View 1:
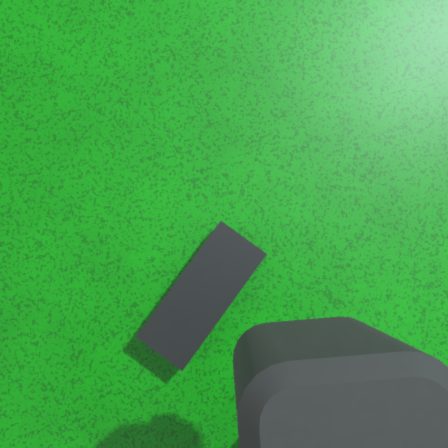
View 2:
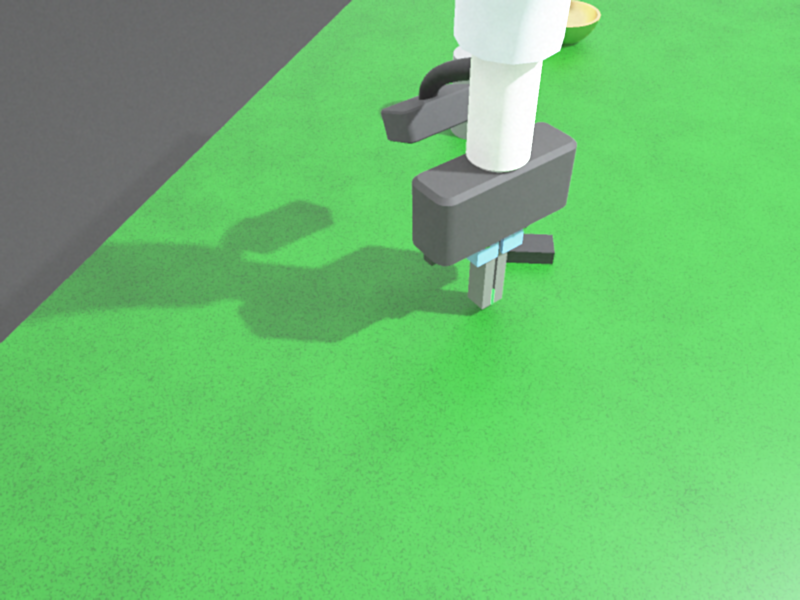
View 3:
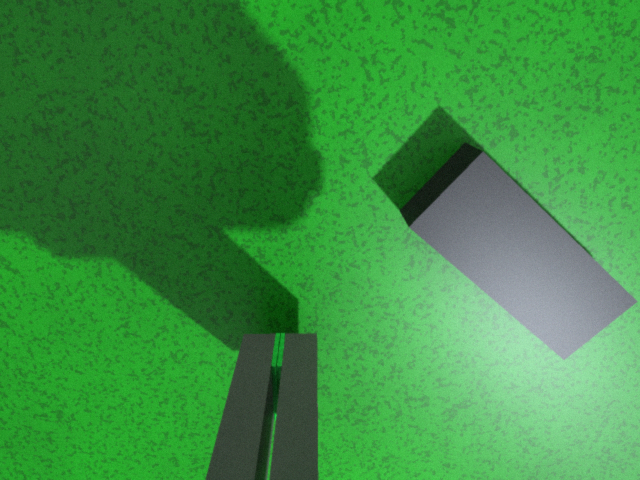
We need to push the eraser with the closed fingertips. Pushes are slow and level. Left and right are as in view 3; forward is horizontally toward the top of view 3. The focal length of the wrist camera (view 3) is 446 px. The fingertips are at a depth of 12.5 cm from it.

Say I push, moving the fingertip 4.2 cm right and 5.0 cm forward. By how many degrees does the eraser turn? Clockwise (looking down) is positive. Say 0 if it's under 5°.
35
